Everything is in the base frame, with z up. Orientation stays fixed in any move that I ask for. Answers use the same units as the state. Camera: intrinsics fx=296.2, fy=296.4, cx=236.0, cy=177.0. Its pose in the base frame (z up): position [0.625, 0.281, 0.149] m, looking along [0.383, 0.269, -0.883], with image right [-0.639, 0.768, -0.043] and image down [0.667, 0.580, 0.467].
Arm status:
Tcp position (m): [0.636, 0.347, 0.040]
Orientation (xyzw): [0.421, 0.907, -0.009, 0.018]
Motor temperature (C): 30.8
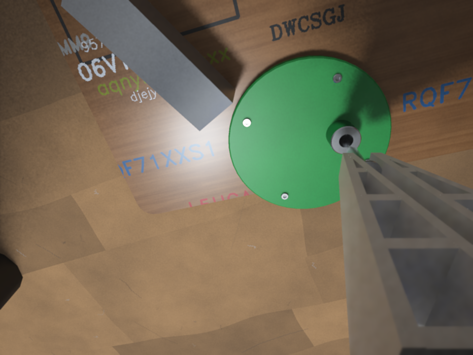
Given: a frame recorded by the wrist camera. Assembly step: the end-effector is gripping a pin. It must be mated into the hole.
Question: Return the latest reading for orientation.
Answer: [0.421, 0.907, -0.009, 0.018]
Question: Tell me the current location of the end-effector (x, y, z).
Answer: [0.636, 0.347, 0.040]
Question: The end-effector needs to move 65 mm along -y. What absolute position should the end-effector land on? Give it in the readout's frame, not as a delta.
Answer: [0.636, 0.282, 0.040]
